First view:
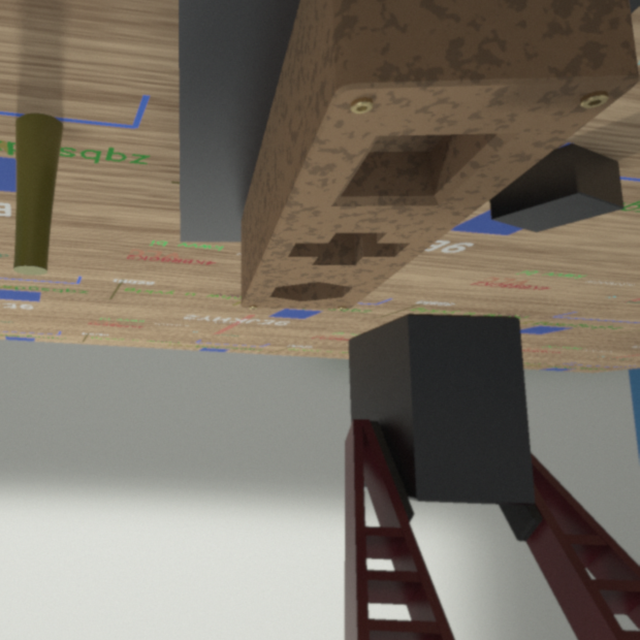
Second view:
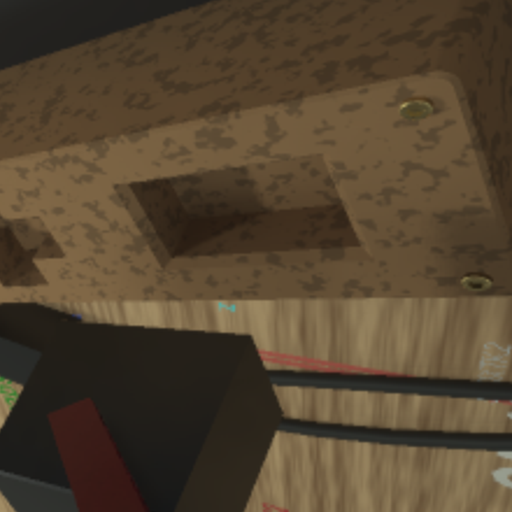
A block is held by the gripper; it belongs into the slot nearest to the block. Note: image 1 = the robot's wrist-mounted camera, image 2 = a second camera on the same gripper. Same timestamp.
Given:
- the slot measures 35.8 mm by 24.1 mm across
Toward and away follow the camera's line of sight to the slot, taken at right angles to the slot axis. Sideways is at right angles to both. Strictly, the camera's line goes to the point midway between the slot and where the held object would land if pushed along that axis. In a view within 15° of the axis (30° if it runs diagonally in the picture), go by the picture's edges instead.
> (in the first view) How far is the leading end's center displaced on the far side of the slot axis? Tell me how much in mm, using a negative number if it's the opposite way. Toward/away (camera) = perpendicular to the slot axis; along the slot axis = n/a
1.1

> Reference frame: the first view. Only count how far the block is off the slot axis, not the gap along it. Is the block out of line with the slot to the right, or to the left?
right

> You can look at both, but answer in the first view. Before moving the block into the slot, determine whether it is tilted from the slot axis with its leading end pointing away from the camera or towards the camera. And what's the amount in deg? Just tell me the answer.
Towards, 1°

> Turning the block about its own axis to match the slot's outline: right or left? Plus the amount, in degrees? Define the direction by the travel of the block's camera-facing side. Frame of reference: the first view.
Left, 5°

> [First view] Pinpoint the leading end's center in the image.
(423, 328)

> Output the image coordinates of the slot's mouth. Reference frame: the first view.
(411, 175)

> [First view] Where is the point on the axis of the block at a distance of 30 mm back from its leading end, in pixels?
(430, 461)

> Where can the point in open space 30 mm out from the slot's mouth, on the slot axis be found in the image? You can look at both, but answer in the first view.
(418, 296)

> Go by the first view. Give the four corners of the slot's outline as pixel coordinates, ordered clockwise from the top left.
(382, 140), (503, 137), (434, 202), (340, 203)

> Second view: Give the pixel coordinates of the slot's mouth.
(233, 219)

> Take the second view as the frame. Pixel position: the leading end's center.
(166, 362)

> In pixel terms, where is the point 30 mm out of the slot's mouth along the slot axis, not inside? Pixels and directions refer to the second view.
(182, 330)

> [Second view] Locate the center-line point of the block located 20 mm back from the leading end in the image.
(125, 446)

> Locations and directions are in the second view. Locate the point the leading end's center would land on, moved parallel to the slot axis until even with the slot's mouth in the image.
(231, 223)

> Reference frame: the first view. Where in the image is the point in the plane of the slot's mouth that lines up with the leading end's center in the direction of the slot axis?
(414, 176)

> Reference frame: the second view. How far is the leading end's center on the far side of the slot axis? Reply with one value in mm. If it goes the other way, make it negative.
1.3

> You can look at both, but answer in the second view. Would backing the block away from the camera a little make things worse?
Yes
